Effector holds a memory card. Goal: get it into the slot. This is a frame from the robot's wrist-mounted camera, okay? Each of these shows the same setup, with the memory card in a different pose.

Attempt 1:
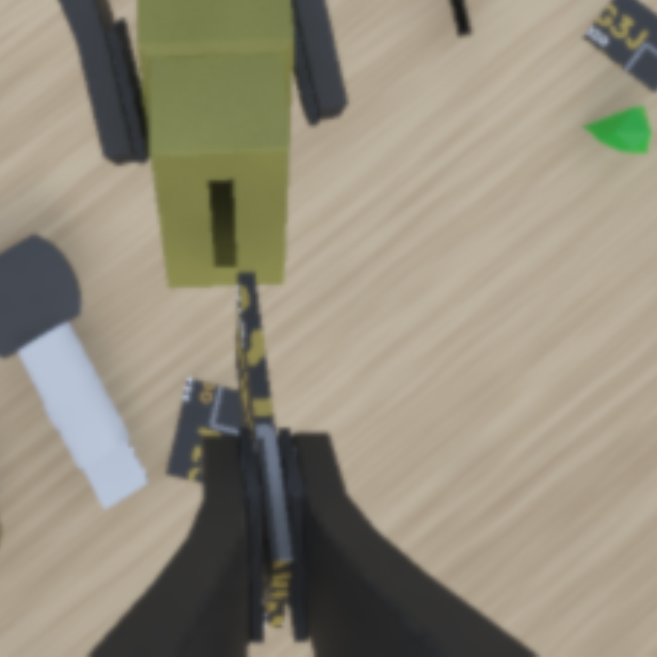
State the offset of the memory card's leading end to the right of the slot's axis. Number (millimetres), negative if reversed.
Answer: +2.2

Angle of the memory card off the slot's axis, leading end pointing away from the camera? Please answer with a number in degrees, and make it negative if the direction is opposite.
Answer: +4

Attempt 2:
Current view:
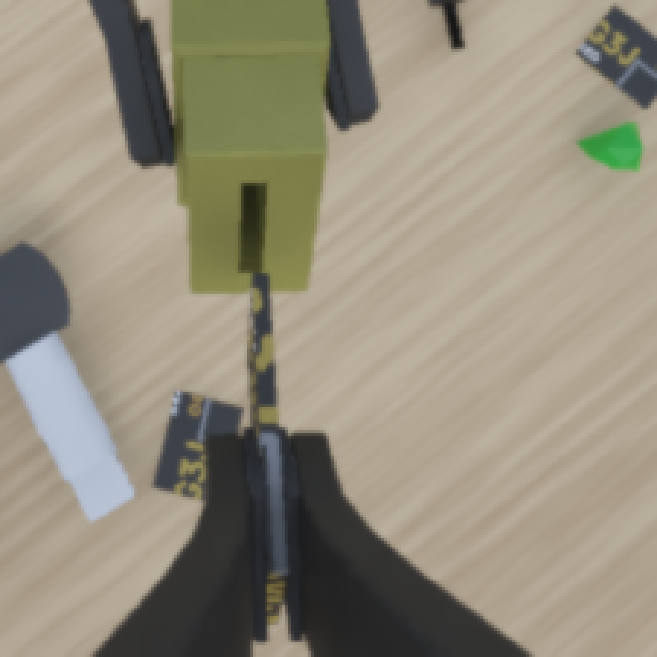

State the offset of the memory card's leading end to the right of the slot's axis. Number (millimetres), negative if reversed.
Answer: 0.0

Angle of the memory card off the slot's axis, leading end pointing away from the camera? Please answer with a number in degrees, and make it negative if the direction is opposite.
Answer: 0

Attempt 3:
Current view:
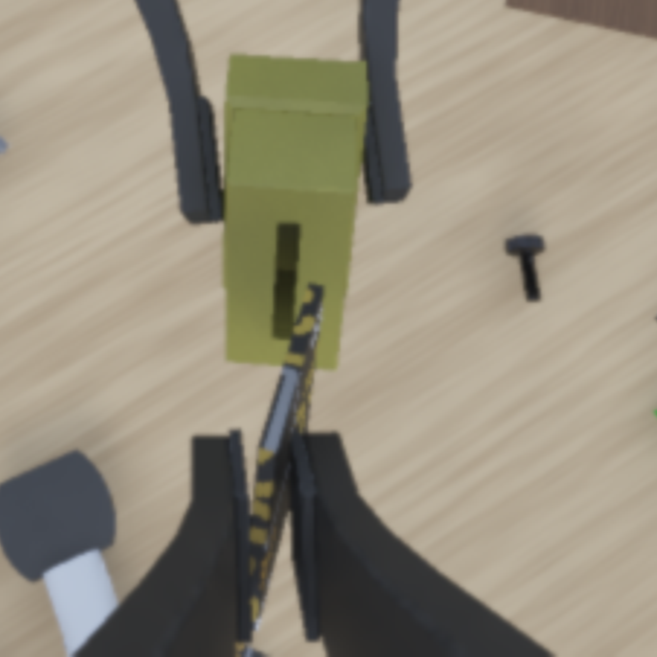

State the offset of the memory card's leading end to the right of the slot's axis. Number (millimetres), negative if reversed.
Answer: +3.4

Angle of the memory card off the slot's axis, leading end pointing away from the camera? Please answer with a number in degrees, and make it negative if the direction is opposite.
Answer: +19

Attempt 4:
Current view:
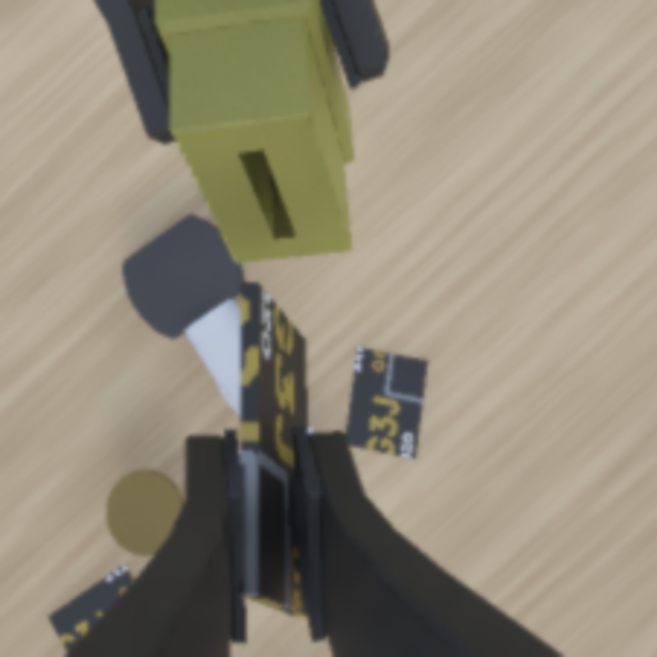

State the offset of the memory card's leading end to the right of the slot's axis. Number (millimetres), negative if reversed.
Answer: 0.0

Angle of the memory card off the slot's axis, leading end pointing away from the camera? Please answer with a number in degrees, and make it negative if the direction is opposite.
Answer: -5

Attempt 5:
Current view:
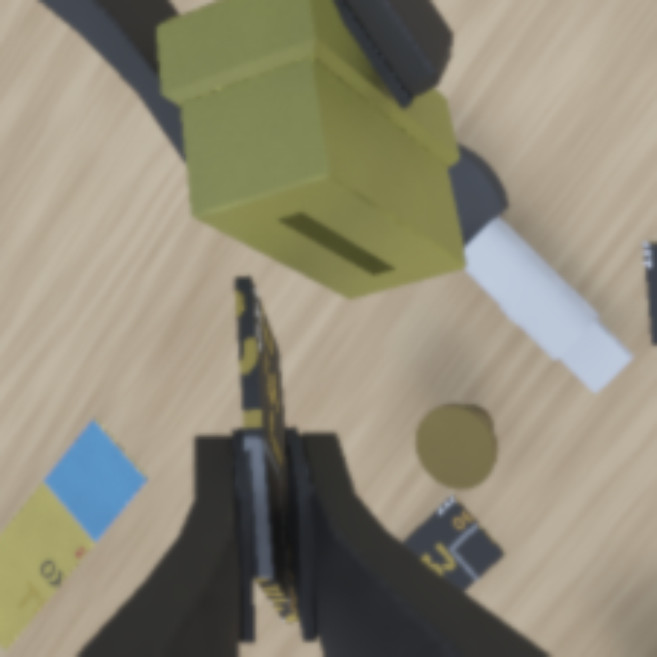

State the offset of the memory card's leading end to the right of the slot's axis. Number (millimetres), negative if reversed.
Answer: -10.8

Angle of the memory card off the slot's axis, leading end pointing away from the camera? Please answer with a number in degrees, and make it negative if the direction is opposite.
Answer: +5
